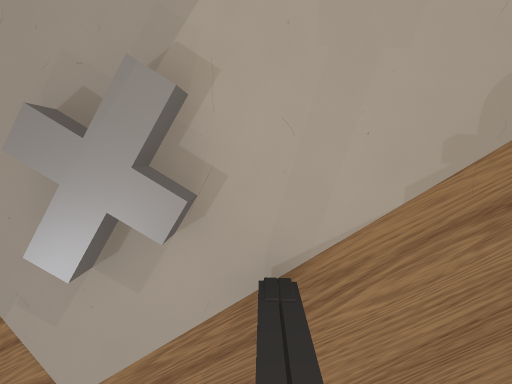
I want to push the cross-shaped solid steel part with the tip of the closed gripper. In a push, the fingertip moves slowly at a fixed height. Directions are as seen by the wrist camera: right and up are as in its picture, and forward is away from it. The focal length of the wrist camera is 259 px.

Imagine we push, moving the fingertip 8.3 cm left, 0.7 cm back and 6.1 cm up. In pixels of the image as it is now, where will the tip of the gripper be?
[116, 180]

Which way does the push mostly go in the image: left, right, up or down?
left

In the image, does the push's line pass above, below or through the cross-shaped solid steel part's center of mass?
Through it

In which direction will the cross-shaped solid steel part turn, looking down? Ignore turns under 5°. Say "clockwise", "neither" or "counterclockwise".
neither
